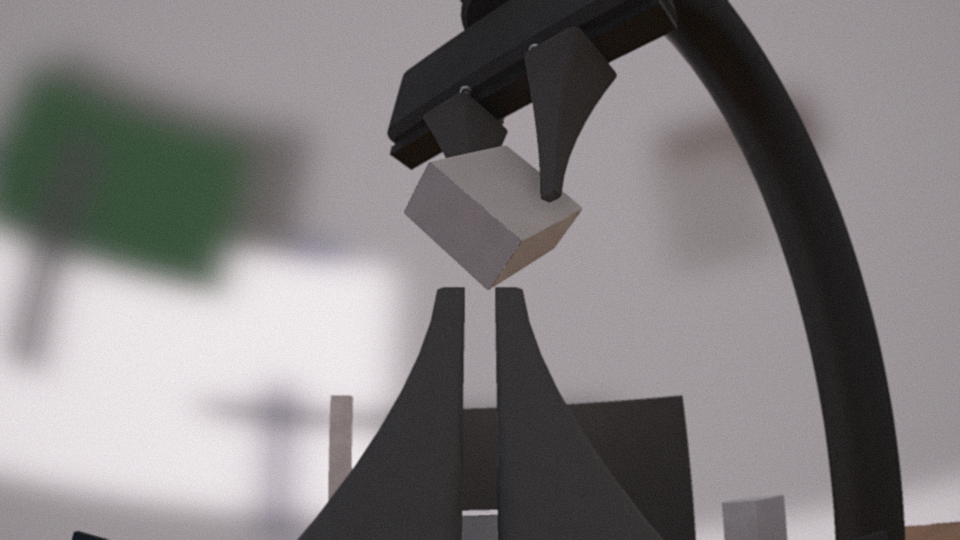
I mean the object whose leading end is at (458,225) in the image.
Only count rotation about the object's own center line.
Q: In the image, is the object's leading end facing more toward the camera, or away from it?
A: Toward

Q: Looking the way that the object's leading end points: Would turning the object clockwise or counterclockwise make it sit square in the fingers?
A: Counterclockwise

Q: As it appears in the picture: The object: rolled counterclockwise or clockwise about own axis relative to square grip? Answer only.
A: Counterclockwise

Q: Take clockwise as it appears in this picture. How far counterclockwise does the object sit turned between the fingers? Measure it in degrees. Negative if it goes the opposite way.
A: +30
